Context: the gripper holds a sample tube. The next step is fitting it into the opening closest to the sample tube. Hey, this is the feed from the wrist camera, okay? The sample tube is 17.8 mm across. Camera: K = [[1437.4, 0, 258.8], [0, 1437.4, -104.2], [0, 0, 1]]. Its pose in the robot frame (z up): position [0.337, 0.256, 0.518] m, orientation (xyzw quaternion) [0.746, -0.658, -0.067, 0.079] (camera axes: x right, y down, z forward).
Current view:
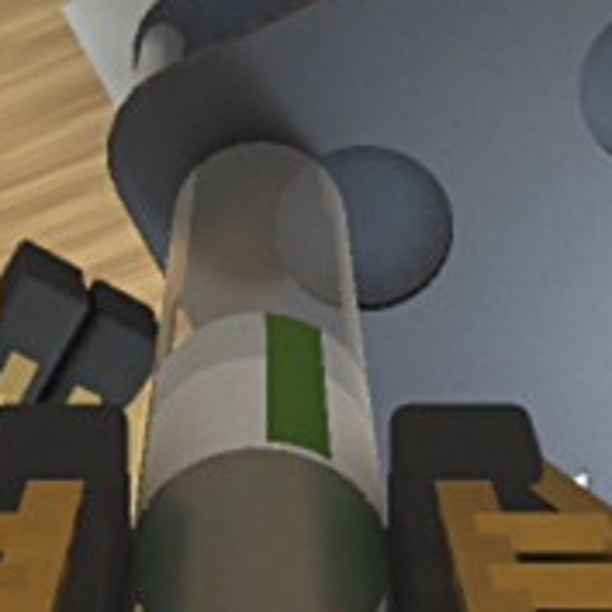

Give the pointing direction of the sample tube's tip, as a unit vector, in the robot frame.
[0.02, 0.00, -1.00]

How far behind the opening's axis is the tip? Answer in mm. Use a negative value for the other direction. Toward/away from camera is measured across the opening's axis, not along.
-2.6

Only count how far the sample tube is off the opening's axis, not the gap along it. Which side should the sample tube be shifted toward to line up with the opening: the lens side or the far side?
the far side

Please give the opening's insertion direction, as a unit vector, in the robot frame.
[0.00, 0.00, -1.00]

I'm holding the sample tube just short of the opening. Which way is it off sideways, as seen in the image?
Left.

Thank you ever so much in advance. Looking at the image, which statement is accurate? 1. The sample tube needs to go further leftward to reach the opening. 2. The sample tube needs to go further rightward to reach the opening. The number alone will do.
2

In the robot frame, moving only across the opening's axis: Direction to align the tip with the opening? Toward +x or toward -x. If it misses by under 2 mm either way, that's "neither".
neither

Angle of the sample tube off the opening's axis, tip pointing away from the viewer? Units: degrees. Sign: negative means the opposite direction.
-1

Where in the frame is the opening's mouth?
(364, 229)

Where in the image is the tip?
(259, 218)

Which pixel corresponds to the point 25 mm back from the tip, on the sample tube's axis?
(259, 344)

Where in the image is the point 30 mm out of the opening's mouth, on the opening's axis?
(390, 383)

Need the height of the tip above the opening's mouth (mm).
0.6 mm

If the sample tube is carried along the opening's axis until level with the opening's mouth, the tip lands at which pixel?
(259, 215)

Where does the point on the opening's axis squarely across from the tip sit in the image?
(364, 232)
